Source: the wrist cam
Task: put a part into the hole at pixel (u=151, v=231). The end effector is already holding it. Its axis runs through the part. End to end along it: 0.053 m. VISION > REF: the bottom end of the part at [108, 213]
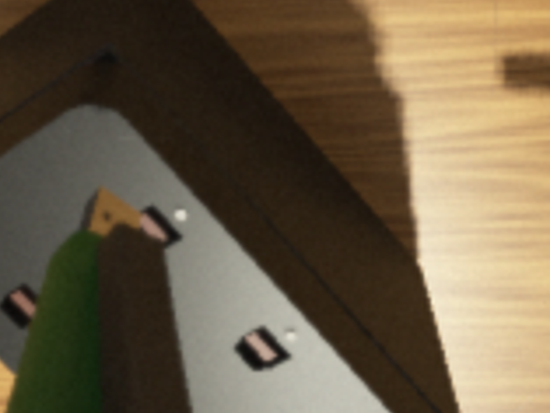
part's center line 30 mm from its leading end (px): [74, 370]
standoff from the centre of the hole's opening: 12.9 mm
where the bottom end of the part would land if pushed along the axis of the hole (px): [118, 161]
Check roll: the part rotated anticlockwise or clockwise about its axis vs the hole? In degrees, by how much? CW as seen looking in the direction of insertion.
anticlockwise, 16°
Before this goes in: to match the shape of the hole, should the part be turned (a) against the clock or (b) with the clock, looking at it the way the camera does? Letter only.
b
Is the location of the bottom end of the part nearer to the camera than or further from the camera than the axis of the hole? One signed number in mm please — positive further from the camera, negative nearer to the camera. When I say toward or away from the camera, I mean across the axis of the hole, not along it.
-13.3
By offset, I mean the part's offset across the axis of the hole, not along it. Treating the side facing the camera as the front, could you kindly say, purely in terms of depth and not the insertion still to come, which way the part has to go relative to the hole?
Toward the back
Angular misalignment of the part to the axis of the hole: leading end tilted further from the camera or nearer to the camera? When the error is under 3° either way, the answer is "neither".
neither
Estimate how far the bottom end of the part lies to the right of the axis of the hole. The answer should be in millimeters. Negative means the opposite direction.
-7.5
